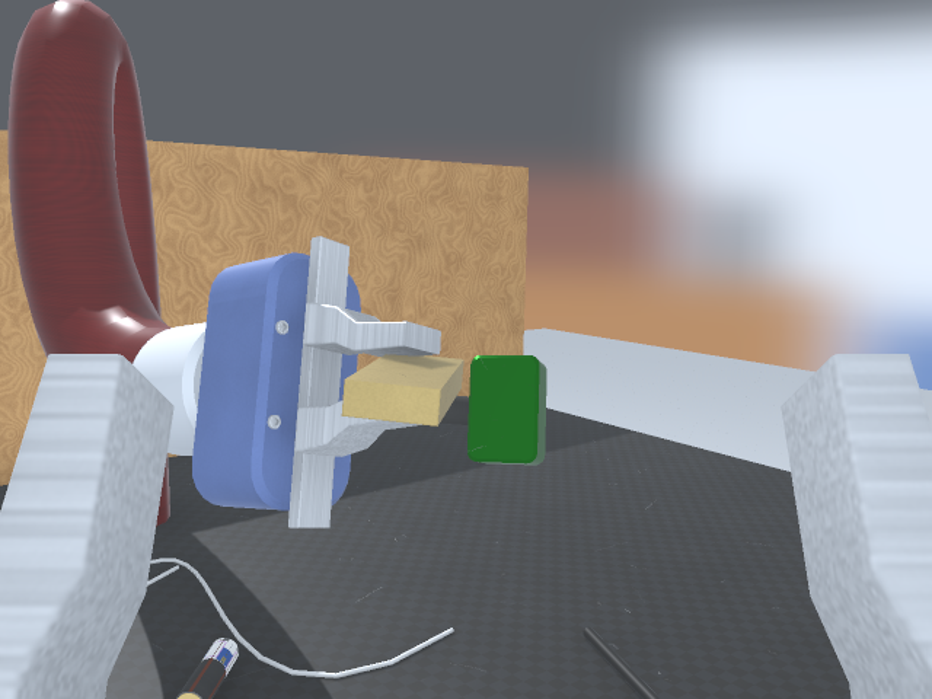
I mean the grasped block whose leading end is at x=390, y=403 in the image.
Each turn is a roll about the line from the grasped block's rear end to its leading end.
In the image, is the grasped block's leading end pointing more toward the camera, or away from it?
toward

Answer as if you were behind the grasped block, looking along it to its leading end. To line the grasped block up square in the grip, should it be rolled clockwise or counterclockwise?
clockwise
